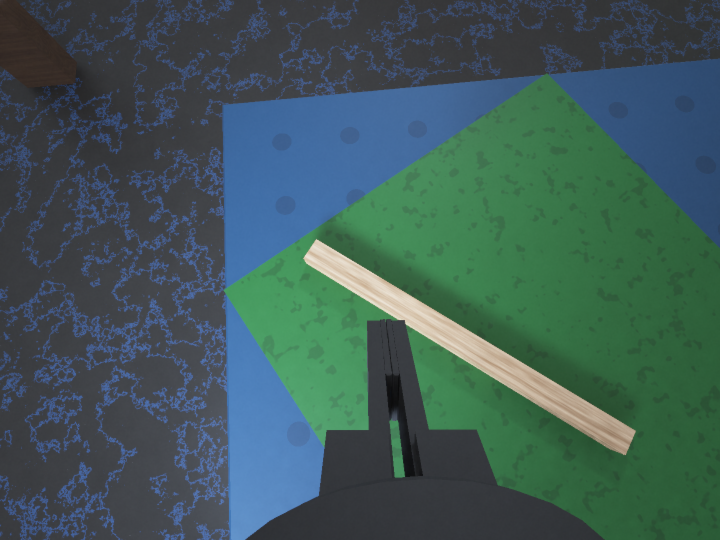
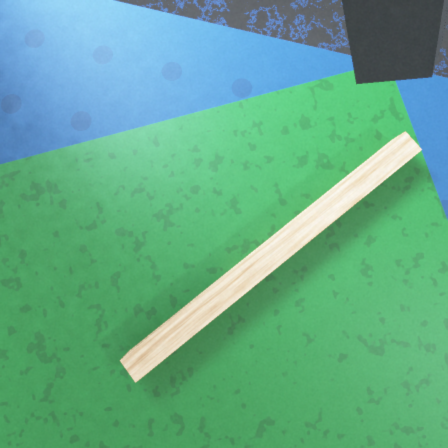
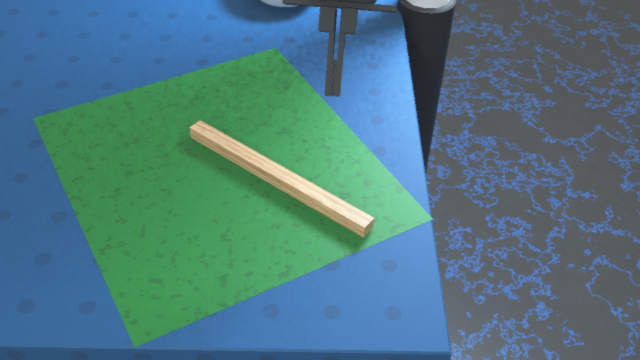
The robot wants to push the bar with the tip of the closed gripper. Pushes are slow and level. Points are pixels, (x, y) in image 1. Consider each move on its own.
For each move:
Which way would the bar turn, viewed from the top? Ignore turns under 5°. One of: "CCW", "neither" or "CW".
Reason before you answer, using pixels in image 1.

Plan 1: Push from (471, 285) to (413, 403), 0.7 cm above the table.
Center of mass: (457, 340)
Looking along the push, its line passes 0.8 cm right of the center of mass.
Pushing on the right turns it counterclockwise.
Answer: CCW

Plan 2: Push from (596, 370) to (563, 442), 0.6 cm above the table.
Center of mass: (457, 340)
Looking along the push, its line passes 9.7 cm left of the center of mass.
Pushing on the left turns it clockwise.
Answer: CW
